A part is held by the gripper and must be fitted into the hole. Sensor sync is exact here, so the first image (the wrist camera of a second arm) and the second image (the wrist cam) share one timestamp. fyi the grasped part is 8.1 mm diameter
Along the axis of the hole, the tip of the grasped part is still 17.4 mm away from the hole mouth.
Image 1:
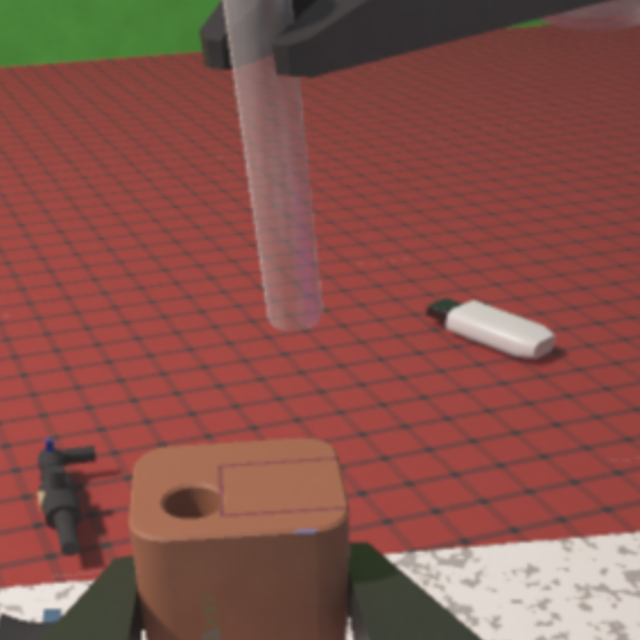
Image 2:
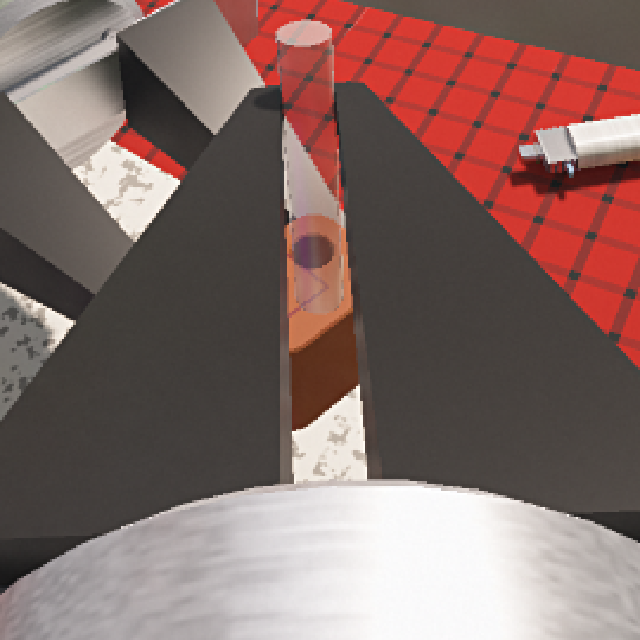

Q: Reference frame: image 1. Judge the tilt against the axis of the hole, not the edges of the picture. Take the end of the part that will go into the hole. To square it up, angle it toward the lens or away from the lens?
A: Toward the lens
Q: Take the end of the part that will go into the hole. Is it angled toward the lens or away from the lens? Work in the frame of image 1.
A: Away from the lens
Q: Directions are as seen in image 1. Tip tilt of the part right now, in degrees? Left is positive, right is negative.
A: -5.5°
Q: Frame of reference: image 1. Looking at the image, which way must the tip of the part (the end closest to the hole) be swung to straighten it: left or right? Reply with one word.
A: left
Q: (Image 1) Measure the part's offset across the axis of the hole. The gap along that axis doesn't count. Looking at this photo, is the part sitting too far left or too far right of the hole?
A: It's sitting too far right.
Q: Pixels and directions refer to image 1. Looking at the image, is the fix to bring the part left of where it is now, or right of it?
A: The fix is to bring it left.
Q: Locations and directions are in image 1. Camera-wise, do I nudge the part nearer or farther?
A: nearer
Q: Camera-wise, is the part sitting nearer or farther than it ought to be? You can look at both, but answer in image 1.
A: farther
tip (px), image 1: [295, 318]
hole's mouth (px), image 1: [192, 500]
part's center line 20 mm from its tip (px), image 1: [280, 190]
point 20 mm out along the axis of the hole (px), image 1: [181, 374]
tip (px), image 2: [319, 299]
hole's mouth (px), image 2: [311, 250]
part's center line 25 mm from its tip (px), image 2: [312, 177]
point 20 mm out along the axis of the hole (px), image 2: [307, 177]
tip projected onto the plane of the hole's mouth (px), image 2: [323, 363]
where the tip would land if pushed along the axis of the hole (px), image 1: [297, 420]
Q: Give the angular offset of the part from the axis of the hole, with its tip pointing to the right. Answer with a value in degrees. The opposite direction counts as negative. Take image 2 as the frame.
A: 0.0
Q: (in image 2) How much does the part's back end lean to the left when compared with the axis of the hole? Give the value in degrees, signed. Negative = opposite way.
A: 0.0
